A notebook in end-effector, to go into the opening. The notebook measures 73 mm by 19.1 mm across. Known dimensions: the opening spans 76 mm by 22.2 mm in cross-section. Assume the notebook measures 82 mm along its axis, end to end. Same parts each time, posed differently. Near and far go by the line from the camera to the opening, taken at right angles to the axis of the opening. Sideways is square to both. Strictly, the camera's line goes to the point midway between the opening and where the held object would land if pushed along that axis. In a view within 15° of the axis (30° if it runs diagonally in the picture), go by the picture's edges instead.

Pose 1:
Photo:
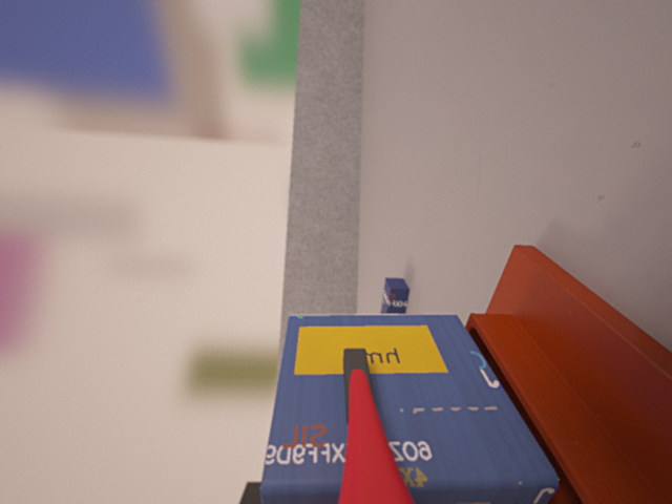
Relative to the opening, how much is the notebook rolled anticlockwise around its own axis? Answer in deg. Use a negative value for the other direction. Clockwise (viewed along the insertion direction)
+3
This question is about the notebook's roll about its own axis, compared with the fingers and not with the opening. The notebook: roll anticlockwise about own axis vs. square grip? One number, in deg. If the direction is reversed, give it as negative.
0
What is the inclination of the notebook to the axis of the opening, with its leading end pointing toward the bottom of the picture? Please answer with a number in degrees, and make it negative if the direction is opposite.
-2
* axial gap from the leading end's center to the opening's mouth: 1.6 mm

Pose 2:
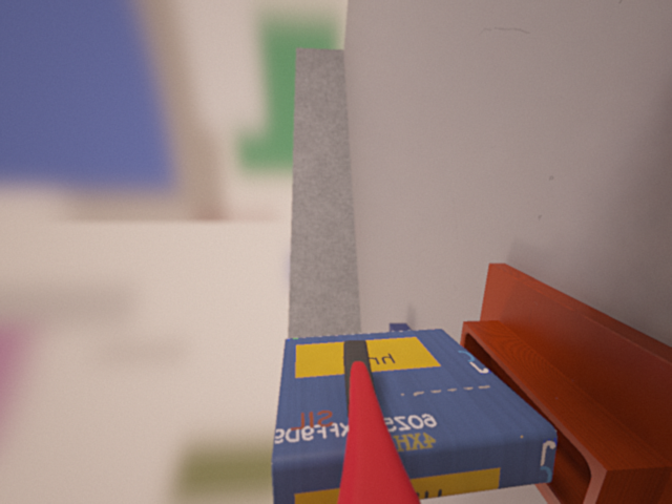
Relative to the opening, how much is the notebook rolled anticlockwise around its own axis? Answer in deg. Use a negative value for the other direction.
+7
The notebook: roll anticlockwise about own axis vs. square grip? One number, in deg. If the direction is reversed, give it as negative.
+17
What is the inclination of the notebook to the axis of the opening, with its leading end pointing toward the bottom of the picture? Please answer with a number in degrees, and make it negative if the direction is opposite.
-3
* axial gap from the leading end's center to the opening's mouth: 12.4 mm

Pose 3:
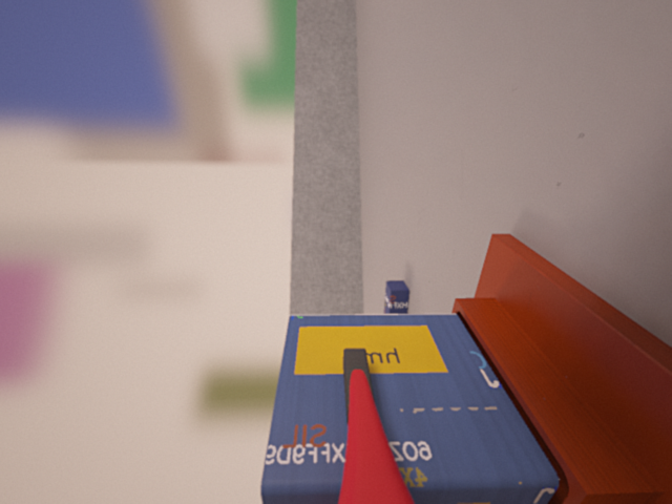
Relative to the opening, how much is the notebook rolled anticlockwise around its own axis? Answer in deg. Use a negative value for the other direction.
0
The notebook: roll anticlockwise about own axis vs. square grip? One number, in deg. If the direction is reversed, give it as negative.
0
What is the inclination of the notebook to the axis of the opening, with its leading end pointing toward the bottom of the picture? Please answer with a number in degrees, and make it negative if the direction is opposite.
0
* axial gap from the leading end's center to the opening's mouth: 0.6 mm

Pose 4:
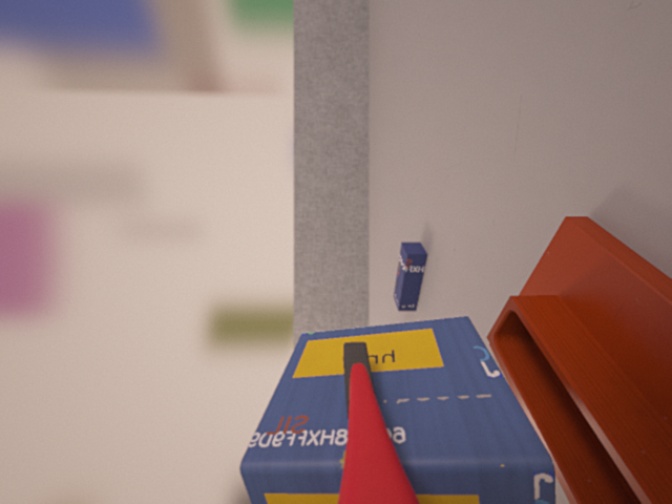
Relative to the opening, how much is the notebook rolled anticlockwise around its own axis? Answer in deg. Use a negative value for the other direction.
+23
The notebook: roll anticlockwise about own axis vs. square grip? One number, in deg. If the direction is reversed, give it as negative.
+11
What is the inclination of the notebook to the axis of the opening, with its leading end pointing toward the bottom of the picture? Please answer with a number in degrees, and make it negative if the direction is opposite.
-2
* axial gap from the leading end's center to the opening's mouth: 14.9 mm

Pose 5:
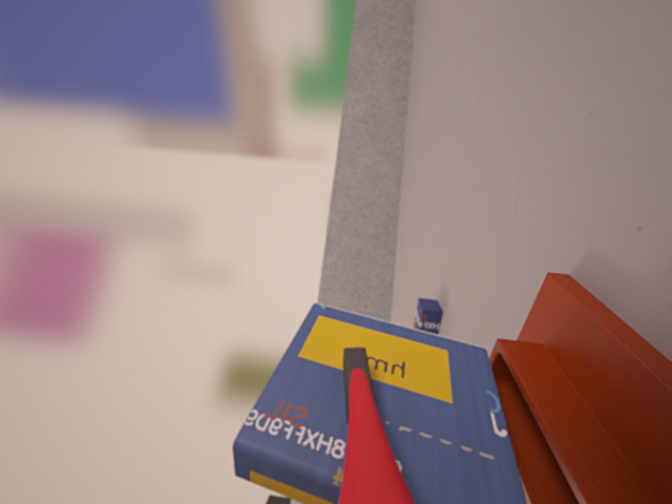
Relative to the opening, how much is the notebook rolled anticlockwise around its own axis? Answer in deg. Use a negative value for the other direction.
0
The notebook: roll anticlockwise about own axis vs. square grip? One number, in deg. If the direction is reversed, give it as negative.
+1
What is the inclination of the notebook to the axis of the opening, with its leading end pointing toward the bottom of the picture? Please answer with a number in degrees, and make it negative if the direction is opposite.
+9
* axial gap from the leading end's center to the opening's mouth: 11.9 mm

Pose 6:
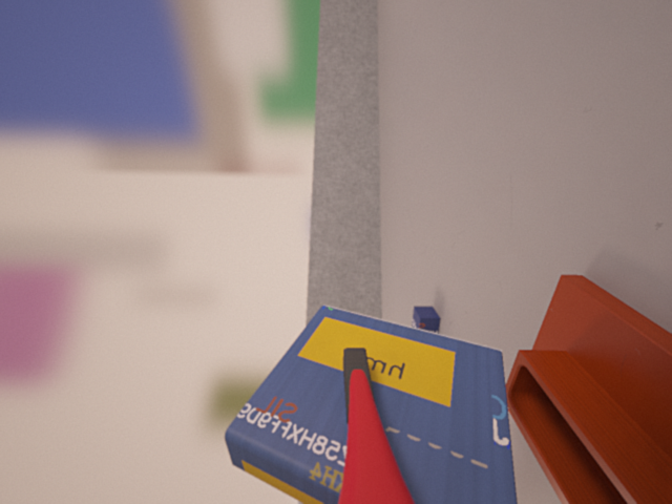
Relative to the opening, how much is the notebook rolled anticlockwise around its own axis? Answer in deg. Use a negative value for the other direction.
-2
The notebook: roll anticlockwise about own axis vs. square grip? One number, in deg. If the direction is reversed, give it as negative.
0
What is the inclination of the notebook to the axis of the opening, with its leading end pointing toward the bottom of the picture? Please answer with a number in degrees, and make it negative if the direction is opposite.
+19
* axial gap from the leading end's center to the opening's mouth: 23.8 mm

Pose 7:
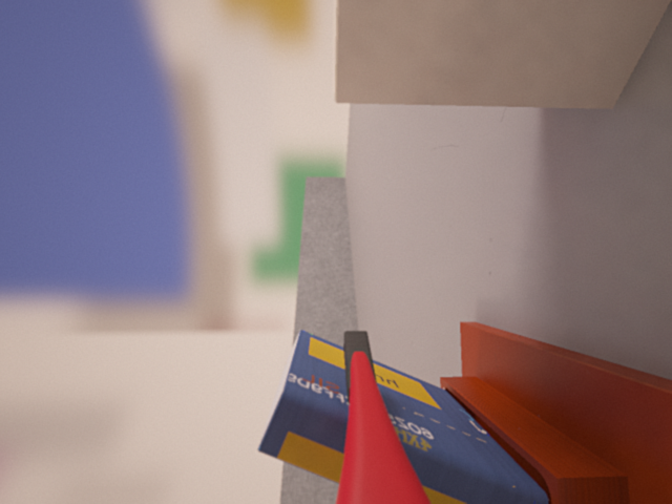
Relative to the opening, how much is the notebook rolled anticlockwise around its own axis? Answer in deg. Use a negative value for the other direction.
-3
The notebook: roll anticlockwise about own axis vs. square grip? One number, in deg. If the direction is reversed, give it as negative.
+31
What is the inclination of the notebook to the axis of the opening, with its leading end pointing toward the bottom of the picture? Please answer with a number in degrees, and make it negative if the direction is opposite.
+19
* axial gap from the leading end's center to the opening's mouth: 4.8 mm

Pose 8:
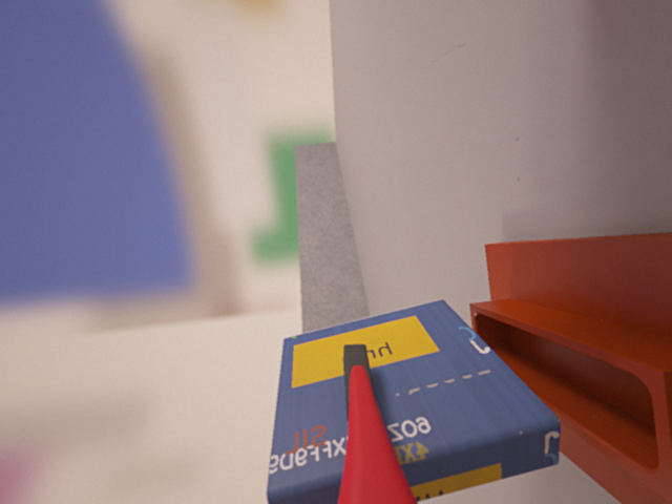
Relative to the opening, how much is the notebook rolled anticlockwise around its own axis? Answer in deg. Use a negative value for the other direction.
-19
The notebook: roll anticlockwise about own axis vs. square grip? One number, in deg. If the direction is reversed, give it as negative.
+9
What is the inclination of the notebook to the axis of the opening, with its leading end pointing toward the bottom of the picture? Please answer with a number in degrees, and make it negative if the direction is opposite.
-6
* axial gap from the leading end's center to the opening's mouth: 9.2 mm
